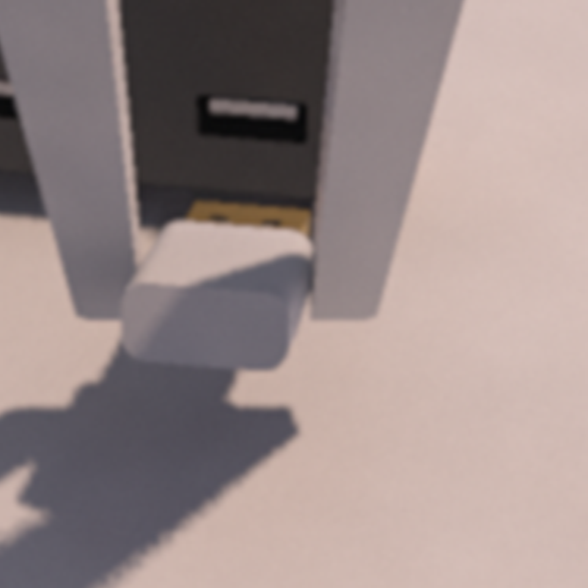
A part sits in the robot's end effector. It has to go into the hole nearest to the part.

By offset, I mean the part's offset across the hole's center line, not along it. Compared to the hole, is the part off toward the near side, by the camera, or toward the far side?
Toward the far side, 1.1 mm.
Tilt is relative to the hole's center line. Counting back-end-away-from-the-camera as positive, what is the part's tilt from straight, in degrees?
-16 degrees
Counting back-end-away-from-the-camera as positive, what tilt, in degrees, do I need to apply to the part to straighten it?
16 degrees
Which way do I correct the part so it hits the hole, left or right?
left
